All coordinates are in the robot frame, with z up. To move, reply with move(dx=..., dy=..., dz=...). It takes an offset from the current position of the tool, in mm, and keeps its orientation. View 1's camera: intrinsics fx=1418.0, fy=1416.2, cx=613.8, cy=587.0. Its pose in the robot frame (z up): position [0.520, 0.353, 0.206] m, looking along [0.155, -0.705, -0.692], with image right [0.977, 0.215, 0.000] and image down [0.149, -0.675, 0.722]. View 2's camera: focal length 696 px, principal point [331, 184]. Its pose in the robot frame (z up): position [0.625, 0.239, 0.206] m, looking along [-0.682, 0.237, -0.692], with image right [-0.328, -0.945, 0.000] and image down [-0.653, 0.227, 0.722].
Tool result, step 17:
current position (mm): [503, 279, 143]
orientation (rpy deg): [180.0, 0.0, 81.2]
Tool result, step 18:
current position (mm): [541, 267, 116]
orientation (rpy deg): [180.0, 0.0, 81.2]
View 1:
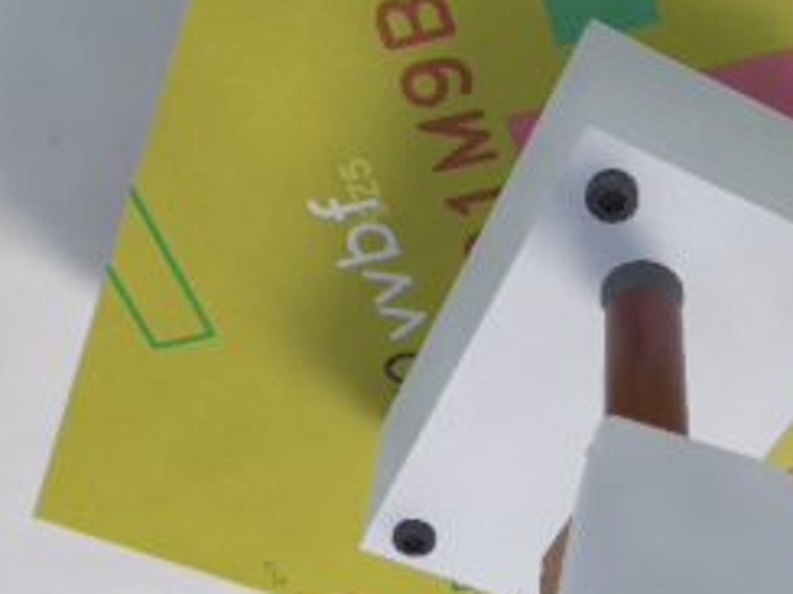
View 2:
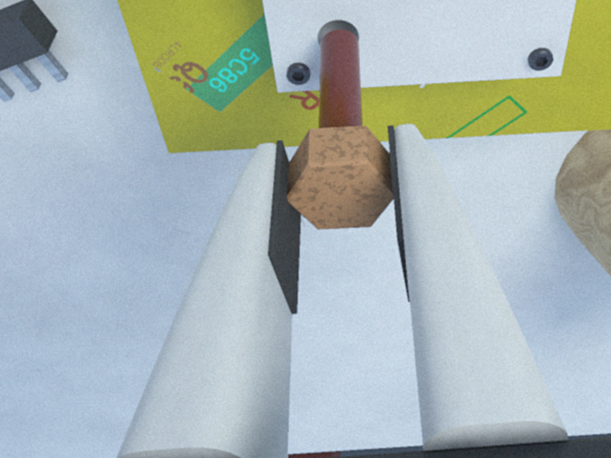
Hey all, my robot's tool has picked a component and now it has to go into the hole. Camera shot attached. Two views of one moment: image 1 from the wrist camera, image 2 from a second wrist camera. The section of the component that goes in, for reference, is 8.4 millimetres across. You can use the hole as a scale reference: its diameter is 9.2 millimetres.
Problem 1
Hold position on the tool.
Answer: move(dx=0, dy=0, dz=0)
